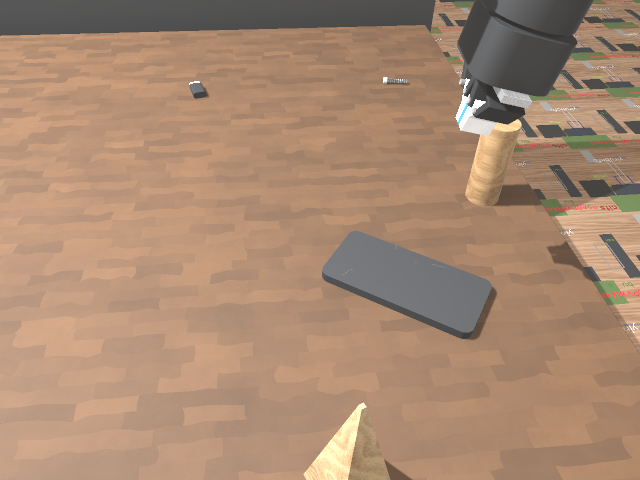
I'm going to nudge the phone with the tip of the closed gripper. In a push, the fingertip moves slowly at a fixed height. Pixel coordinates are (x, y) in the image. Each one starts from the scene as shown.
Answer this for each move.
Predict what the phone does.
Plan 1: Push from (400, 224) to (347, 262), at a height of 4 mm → It slides, and turns counterclockwise by about 35° (seen from above).
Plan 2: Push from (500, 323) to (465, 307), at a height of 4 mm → It slides along with almost no turn.
